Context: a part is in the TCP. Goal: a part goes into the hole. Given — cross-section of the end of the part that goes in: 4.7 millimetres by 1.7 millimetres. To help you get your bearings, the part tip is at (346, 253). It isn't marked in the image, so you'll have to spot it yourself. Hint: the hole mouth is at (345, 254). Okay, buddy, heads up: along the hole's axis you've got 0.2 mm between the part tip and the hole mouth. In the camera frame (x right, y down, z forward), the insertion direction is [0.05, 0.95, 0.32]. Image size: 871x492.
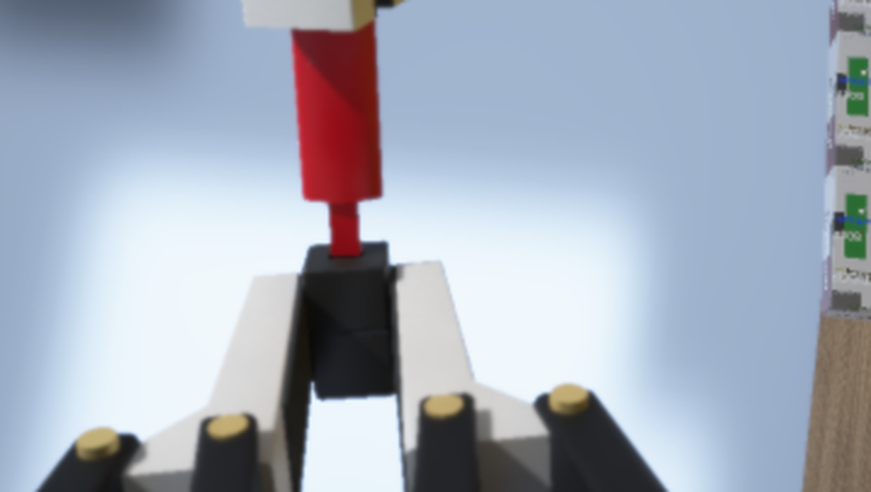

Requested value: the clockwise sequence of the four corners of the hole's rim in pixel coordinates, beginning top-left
(329, 252), (363, 250), (362, 256), (328, 258)

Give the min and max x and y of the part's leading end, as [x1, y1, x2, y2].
[330, 250, 361, 256]

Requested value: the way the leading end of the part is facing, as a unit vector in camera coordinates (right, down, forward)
[0.01, 0.95, 0.31]

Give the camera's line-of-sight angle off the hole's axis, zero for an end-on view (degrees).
65

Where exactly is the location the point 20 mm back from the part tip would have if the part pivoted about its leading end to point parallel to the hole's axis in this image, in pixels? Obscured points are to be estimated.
(334, 134)

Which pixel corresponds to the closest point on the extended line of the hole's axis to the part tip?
(345, 253)

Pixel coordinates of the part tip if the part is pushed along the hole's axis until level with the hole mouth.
(346, 254)

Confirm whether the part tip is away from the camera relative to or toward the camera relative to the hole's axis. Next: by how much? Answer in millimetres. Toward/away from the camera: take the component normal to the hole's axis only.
0 mm

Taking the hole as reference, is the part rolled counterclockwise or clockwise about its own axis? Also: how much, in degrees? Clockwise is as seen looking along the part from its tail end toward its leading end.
Unclear from this view: probably between 6° clockwise and 32° counterclockwise. A closer look or another angle would help.

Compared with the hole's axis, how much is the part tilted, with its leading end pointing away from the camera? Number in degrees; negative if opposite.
0

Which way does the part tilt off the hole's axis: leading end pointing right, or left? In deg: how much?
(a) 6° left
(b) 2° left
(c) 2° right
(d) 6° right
b

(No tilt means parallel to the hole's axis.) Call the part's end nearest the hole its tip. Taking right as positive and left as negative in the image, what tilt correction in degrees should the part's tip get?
2°
